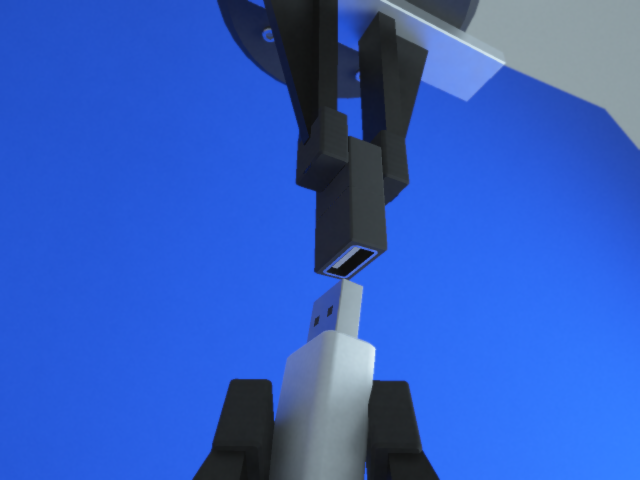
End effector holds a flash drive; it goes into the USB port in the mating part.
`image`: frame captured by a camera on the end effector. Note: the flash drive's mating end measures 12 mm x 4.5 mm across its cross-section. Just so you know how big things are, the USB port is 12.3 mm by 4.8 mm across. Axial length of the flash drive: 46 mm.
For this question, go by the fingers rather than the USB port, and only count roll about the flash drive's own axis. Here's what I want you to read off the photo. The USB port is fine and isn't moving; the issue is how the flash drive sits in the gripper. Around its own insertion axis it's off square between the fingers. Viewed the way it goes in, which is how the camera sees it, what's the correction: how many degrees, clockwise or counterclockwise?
29 degrees counterclockwise
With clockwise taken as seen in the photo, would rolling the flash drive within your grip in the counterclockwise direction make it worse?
No
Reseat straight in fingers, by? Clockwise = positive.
-29°
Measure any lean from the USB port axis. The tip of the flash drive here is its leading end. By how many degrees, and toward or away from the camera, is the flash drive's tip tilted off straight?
5 degrees, away from the camera.
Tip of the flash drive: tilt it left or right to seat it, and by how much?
Left by 7°
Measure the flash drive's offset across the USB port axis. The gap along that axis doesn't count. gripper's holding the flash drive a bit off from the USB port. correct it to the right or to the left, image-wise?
to the right
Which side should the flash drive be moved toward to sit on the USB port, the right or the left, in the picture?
right
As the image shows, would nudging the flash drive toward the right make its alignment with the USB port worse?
No
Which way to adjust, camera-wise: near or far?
Far.
